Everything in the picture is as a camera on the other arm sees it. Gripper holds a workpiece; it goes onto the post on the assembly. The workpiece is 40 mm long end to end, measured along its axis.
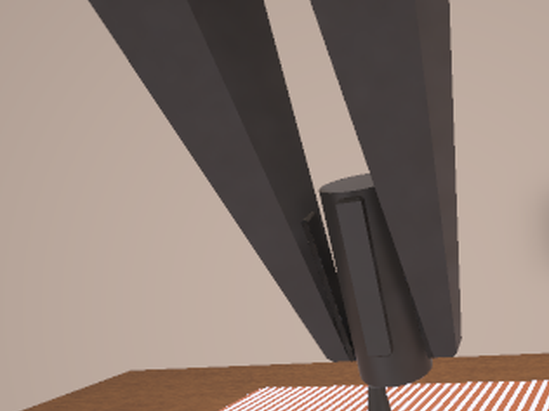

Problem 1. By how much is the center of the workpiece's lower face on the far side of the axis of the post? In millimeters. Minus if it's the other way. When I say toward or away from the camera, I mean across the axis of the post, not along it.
-2
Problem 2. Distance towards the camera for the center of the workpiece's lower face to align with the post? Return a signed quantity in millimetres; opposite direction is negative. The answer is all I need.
-2
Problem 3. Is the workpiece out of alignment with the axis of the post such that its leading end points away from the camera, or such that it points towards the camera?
Away
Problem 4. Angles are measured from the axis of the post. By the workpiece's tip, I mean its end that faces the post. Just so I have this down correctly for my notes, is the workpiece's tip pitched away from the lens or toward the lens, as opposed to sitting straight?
Away
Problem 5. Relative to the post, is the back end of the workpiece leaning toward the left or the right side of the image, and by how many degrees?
Toward the left side, 4 degrees
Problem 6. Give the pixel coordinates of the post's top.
(375, 385)
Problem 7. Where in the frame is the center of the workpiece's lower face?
(396, 369)
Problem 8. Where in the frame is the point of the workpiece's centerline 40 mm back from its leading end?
(359, 182)
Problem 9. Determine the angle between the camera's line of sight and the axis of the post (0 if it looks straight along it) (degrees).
75°
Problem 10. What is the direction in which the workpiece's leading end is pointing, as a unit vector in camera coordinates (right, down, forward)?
[0.18, 0.92, 0.36]
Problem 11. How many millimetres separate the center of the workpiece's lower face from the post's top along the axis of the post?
3 mm
